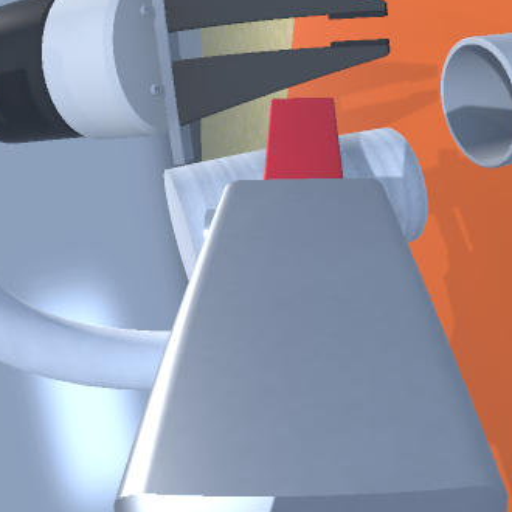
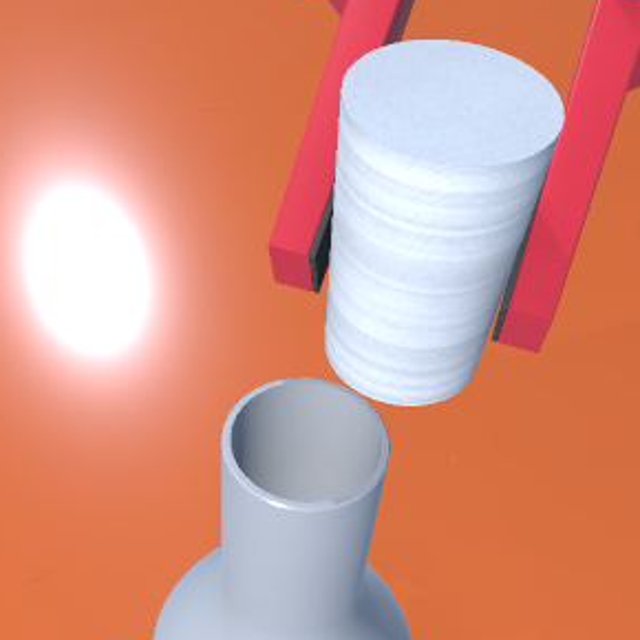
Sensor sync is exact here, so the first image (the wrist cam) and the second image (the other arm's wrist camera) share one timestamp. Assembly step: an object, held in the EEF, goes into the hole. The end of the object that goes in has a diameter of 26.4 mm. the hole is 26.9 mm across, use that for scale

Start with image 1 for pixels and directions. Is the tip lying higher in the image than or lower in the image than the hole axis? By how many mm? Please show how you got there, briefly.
Tip at (395, 185), hole at (477, 103)
Gap along the axis ≈ 23.3 mm
Pushed straight in, it lands at (483, 163)
Its miss has a component of 59.6 px down in the image
Scale that way ≈ 4.43 px/mm
Offset = 59.6 / 4.43 = 13.5 mm
Answer: lower, 13.5 mm
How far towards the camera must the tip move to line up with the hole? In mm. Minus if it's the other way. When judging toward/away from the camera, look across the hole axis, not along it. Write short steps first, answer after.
Image 1: tip at (395, 185), hole at (477, 103)
Image 2: tip at (401, 346), hole at (306, 439)
Let g be the gap along the axis, d the offset away from image 1's camera, and s the offset downward in image 1
s ≈ 13.5 mm
In image 1 it looks 20.0 mm out along the axis: 0.81 g + 0.59 d - 0.04 s = 20.0
In image 2 it looks 16.4 mm out along the axis: 0.62 g - 0.73 d + 0.3 s = 16.4
Solving: g = 23.3 mm, d = 2.9 mm
Answer: 2.9
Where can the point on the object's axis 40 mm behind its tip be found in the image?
(211, 234)
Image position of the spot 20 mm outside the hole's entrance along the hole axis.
(400, 117)
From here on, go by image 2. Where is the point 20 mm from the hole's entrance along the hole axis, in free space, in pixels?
(314, 363)
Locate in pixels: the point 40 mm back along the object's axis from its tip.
(444, 135)
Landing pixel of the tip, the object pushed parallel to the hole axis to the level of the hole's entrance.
(383, 436)
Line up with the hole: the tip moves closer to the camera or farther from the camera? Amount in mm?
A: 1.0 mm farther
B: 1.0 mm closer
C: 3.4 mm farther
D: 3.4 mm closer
D
